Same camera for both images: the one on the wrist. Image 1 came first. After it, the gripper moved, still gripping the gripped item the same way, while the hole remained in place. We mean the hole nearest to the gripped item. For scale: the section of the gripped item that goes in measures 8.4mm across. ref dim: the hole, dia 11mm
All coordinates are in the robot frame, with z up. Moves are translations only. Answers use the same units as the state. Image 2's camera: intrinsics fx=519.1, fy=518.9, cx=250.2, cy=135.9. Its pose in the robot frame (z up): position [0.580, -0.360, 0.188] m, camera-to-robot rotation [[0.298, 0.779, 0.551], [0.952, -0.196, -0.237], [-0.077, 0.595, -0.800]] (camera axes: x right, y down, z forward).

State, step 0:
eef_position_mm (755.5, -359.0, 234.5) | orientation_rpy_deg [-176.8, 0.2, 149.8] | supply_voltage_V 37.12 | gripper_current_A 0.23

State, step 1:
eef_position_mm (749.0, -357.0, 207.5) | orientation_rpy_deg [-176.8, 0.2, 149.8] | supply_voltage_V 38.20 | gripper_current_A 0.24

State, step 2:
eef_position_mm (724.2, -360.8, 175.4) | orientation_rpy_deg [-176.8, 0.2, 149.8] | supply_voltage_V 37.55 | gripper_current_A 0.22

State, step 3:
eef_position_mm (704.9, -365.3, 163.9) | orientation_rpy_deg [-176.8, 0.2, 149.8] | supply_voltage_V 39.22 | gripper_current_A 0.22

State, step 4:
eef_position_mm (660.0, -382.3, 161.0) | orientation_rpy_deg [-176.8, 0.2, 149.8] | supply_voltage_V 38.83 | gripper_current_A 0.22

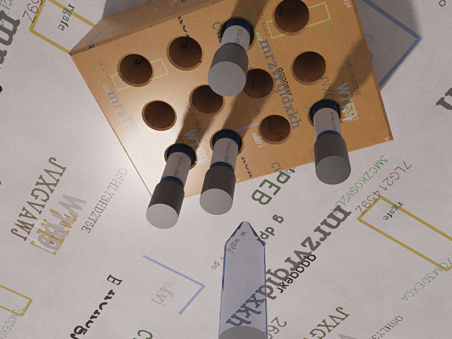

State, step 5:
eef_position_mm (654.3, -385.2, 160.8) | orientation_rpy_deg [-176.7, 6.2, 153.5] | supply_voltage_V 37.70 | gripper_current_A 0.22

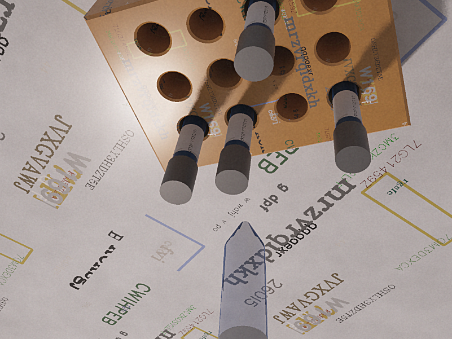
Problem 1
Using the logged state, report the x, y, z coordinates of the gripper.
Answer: (654.3, -385.2, 160.8)

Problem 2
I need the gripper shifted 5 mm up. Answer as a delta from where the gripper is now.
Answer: (0.0, 0.0, 5.0)
